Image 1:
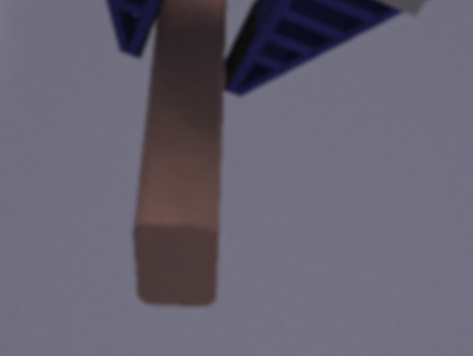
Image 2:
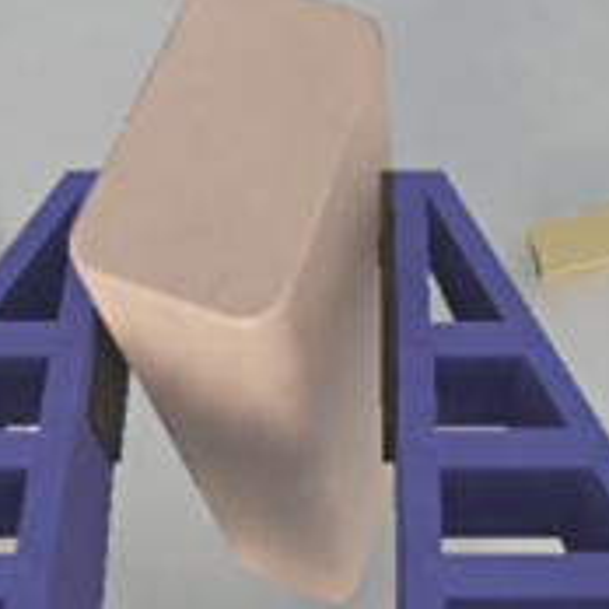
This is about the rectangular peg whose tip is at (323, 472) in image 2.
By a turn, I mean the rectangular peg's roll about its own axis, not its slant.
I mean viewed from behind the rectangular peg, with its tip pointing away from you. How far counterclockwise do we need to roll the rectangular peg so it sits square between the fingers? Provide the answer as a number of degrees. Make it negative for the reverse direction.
+19.4
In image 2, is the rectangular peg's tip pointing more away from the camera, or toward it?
away
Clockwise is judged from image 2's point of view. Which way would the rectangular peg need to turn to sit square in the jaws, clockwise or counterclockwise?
counterclockwise
